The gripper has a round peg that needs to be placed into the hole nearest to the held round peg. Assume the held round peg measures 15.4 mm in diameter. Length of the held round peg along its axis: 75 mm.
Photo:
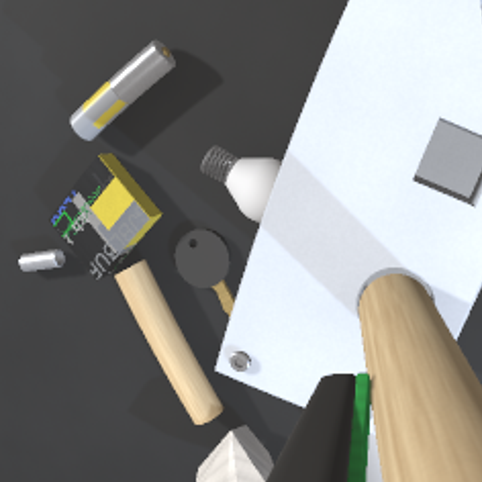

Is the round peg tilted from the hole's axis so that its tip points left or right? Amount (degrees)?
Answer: left, 9°

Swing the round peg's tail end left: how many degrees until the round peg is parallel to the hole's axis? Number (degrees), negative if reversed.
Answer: 9

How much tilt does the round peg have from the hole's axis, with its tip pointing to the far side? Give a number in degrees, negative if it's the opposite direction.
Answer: 2

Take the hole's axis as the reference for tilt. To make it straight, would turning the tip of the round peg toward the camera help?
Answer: Yes

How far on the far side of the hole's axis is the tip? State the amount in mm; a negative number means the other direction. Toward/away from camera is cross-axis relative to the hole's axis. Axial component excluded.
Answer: 0.0
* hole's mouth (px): (395, 306)
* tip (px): (395, 309)
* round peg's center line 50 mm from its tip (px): (434, 424)
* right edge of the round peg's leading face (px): (430, 314)
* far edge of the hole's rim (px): (389, 340)
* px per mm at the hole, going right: 4.7
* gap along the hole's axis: 2.3 mm
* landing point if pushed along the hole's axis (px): (395, 305)
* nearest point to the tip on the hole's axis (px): (395, 309)
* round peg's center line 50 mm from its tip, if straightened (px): (373, 427)
